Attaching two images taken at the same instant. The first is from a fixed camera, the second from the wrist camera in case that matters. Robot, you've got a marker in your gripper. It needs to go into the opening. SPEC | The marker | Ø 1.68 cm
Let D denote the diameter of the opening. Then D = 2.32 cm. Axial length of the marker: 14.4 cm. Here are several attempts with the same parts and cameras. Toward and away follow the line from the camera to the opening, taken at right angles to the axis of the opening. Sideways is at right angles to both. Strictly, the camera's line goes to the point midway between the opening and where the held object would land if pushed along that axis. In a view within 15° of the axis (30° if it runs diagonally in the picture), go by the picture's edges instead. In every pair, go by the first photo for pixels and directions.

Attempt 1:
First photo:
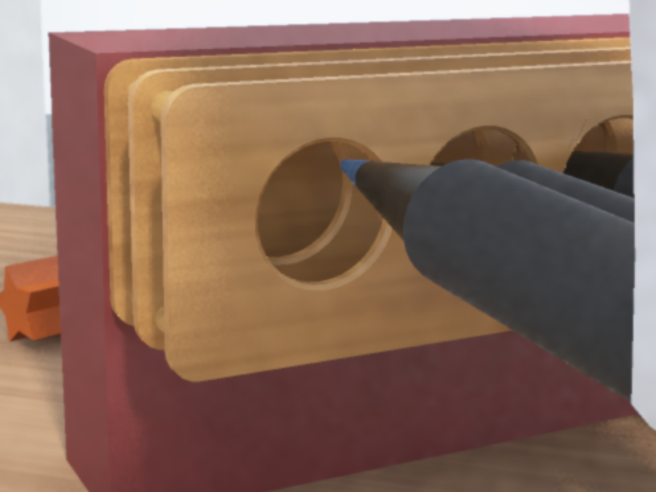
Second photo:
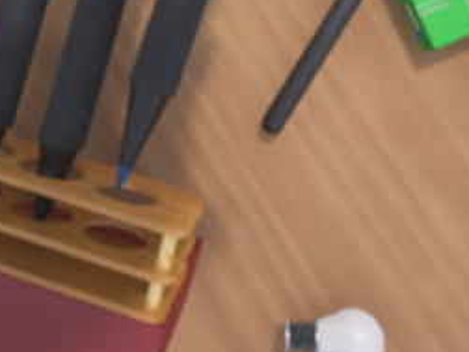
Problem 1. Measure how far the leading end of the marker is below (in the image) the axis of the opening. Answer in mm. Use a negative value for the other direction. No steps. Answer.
-8.2
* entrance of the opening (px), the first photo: [327, 215]
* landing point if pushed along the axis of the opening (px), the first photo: [339, 162]

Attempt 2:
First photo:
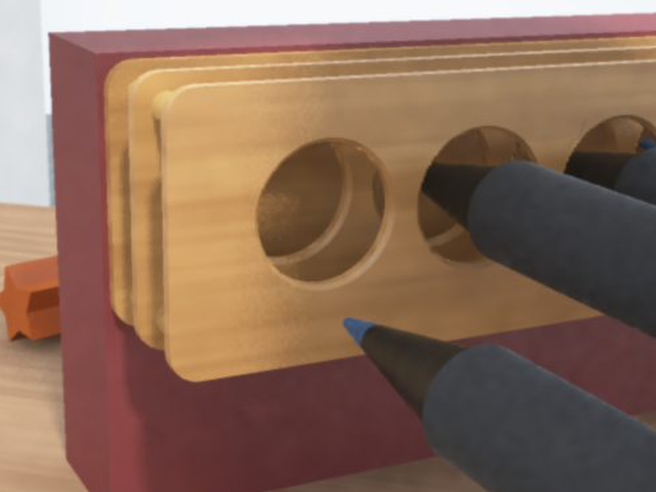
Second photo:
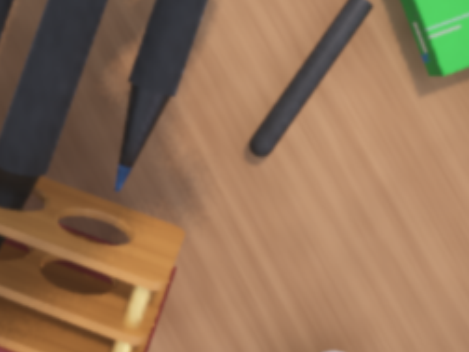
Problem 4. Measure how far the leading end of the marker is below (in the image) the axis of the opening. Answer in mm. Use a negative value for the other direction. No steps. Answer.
12.7
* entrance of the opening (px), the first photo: [327, 215]
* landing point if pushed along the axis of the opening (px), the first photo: [326, 308]

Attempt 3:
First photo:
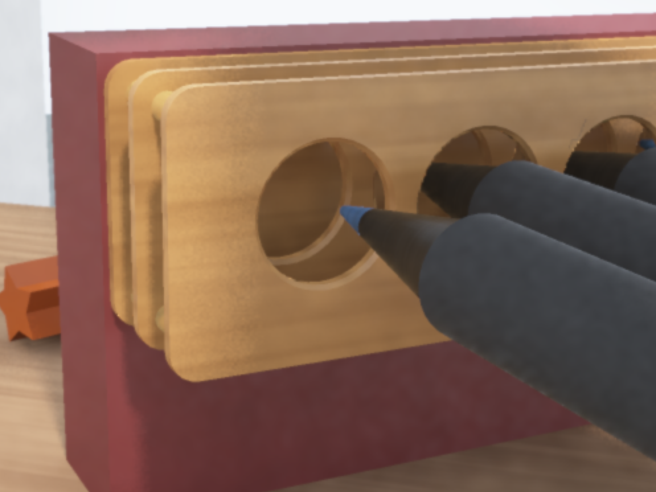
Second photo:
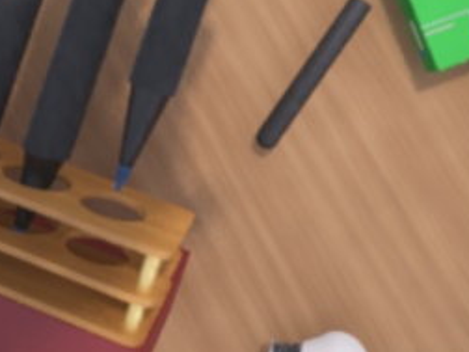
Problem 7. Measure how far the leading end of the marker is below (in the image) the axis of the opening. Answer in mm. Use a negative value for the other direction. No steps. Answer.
-1.8
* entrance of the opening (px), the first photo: [327, 215]
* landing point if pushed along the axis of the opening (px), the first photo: [327, 201]

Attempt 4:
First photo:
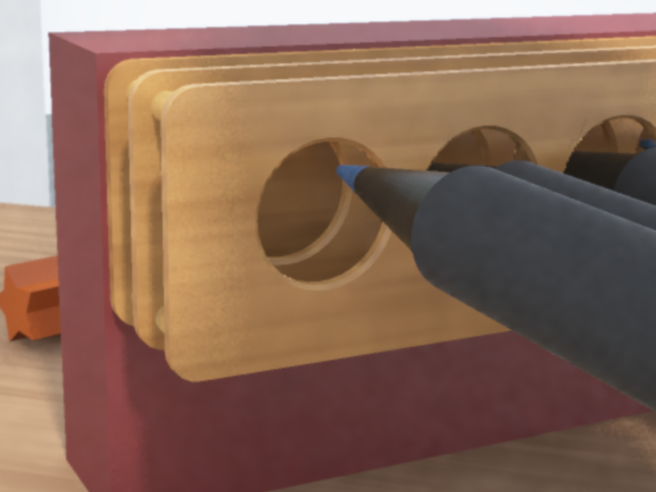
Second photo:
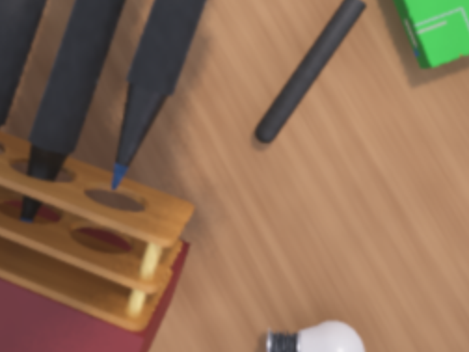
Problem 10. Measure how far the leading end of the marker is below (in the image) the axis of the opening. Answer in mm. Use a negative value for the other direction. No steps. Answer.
-7.1
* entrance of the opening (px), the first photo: [327, 215]
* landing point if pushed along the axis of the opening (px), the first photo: [327, 163]

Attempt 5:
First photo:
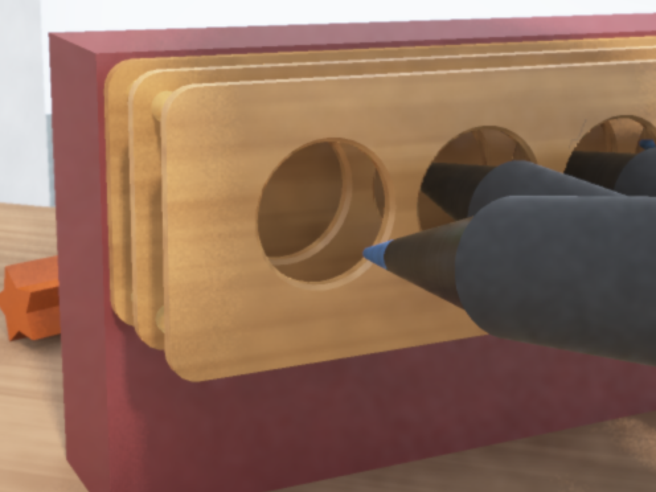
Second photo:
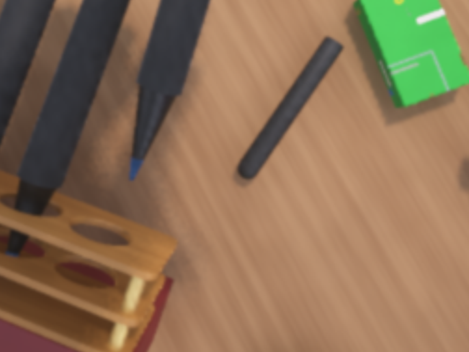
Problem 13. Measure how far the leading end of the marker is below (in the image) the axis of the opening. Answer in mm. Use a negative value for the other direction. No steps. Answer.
2.1
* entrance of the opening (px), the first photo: [327, 215]
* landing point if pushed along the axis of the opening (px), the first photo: [304, 218]

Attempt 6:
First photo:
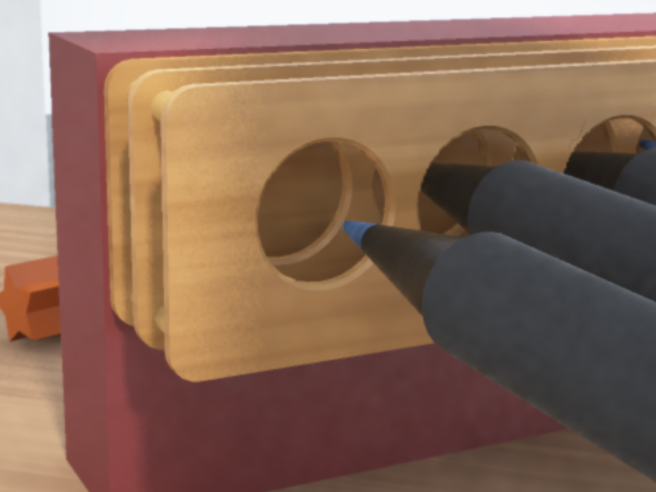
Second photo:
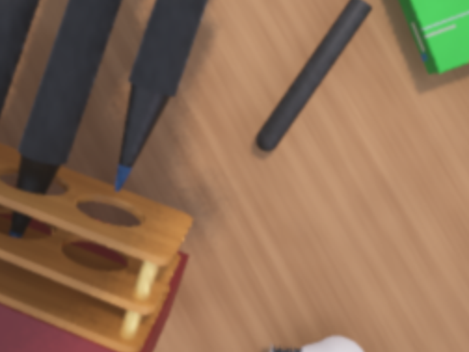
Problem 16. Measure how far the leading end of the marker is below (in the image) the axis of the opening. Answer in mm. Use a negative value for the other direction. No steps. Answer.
0.0
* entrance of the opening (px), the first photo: [327, 215]
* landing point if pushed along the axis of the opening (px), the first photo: [327, 215]
